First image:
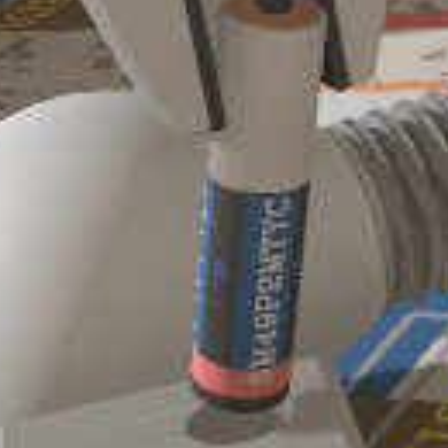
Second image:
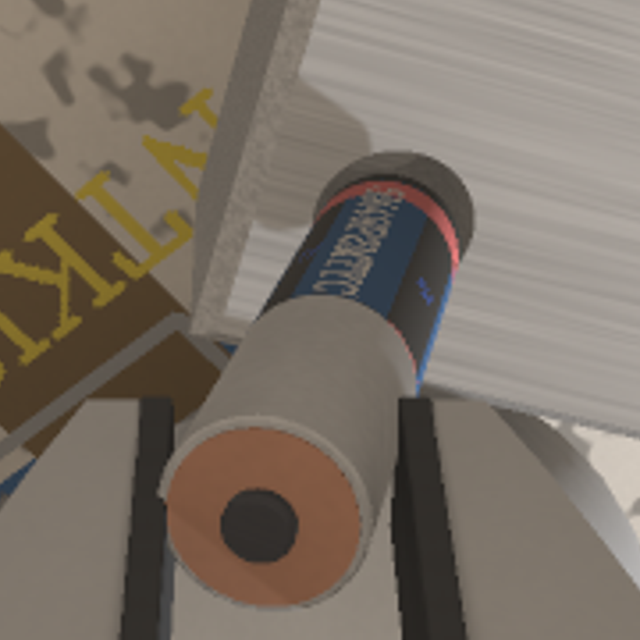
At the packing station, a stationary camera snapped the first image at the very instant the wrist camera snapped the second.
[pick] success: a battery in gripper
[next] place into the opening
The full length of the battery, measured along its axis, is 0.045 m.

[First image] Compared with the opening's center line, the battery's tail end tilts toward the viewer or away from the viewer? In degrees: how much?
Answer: Toward, 7°
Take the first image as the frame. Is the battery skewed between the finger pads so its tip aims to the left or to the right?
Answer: Left
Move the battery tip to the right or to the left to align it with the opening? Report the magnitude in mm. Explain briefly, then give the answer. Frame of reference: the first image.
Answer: Tip at (239, 389), opening at (239, 417)
Gap along the axis ≈ 3.2 mm
Pushed straight in, it lands at (245, 415)
Its miss has a component of 6.3 px to the right
Scale that way ≈ 9.43 px/mm
Offset = 6.3 / 9.43 = 0.7 mm
=> Left, 0.7 mm
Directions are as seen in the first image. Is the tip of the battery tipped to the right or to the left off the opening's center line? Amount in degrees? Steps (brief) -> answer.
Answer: Tip at (239, 389)
30 mm back along its center line: (262, 136)
If it were straight, that would be at (182, 129)
The difference has a component of 76.3 px to the right
At about 9.96 px/mm, that's 76.3 / 9.96 = 7.7 mm
Its tail end leans asin(7.7 / 30) = 15° that way, so its tip points to the left
=> Left, 15°
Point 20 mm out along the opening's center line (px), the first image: (202, 248)
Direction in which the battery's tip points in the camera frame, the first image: [-0.14, 0.89, 0.44]
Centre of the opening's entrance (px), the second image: (393, 225)
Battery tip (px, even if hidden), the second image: (387, 245)
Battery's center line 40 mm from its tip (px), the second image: (278, 484)
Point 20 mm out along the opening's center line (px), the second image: (414, 378)
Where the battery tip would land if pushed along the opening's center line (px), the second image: (384, 224)
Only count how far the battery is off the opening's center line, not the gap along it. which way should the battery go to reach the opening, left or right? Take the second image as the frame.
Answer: right
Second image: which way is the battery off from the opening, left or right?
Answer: left
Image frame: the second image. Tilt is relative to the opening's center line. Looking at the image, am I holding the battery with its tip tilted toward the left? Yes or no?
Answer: No
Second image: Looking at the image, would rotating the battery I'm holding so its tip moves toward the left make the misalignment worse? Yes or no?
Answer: No
